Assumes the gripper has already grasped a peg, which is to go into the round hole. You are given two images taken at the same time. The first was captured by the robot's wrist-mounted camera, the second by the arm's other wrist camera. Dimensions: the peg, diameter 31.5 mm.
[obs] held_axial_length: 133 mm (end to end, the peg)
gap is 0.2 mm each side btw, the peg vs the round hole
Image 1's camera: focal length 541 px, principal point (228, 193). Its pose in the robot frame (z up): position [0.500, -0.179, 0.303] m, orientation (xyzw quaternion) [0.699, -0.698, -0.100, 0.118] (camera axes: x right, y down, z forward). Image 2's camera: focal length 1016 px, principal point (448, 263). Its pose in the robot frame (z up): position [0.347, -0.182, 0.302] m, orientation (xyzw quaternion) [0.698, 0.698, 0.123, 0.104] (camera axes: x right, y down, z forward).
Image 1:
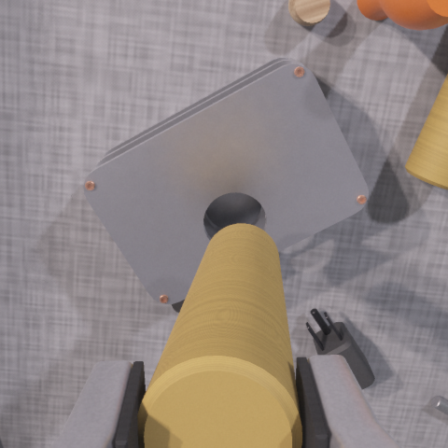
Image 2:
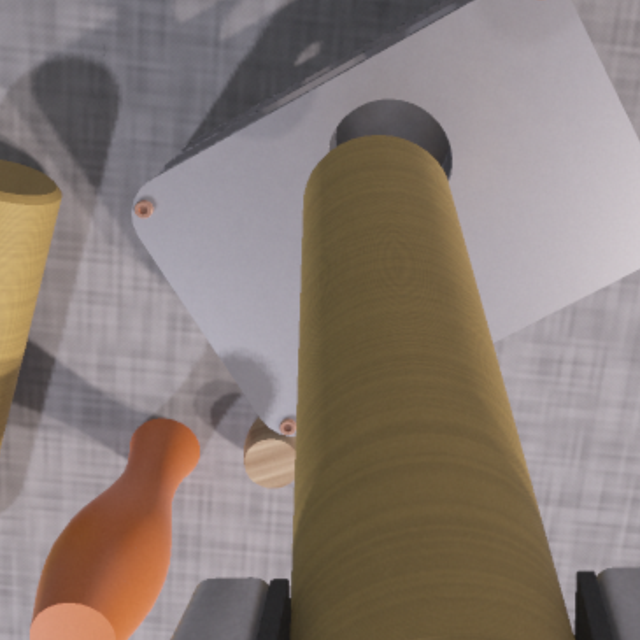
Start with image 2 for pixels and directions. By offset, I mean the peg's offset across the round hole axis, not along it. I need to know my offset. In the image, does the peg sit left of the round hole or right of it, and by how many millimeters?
Left of it, 1 mm
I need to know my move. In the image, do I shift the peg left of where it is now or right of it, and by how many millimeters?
Right of it, 1 mm
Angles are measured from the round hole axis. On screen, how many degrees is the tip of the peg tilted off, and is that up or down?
10°, up
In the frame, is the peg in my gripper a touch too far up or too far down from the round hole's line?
up
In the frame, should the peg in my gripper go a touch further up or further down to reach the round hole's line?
down
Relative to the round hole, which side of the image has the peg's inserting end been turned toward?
Left
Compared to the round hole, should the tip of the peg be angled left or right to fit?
Right.
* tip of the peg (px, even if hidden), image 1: (242, 258)
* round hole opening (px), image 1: (235, 222)
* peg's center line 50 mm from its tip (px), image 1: (237, 296)
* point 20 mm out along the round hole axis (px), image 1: (236, 238)
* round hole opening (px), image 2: (389, 161)
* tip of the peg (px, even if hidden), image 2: (377, 200)
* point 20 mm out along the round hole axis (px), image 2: (387, 180)
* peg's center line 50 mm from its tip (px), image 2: (392, 323)
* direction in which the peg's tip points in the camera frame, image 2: [-0.11, -0.47, 0.87]
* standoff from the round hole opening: 41 mm
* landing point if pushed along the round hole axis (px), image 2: (383, 158)
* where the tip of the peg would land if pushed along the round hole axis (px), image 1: (238, 224)
